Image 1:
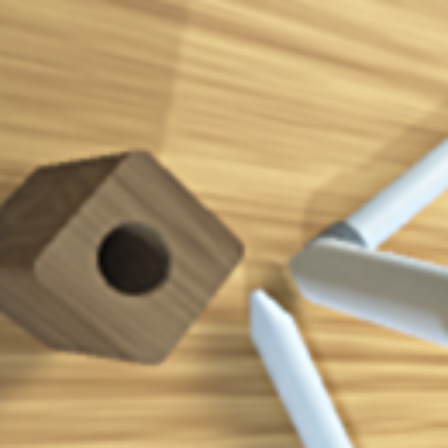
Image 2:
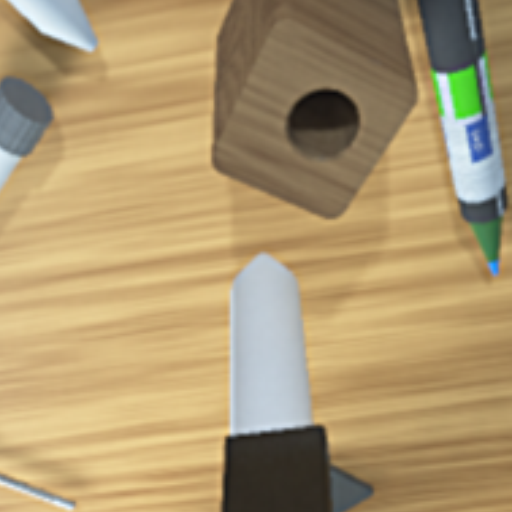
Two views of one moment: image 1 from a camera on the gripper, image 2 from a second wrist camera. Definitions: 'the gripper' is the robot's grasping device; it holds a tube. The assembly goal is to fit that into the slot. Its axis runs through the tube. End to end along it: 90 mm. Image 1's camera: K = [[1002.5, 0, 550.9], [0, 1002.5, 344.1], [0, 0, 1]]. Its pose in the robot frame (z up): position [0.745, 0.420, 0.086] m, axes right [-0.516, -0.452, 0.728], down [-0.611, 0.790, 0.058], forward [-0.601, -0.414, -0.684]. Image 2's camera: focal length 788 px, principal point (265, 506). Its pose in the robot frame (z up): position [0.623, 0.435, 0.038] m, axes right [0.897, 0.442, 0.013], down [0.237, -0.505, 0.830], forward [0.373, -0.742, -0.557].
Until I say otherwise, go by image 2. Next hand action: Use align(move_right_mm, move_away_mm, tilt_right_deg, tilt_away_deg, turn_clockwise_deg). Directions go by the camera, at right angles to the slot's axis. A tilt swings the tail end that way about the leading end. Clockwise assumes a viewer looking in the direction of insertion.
align(13.2, -1.8, -2, 9, 0)
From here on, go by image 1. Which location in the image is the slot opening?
(134, 259)
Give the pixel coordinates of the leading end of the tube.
(294, 263)
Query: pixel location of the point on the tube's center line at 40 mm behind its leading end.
(419, 298)
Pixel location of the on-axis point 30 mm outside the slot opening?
(206, 260)
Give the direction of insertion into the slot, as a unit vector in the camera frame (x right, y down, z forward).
[-0.73, -0.06, 0.68]
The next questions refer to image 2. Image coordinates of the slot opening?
(324, 126)
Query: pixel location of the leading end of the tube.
(263, 260)
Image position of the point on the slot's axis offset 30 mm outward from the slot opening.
(333, 216)
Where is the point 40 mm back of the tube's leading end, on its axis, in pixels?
(270, 402)
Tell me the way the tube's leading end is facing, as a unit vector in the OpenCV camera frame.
[-0.03, -0.74, 0.68]
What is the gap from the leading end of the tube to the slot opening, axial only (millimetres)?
38.7 mm
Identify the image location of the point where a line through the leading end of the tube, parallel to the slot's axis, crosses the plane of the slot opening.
(261, 139)
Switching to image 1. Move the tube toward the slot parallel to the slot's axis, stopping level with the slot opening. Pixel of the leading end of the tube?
(195, 262)
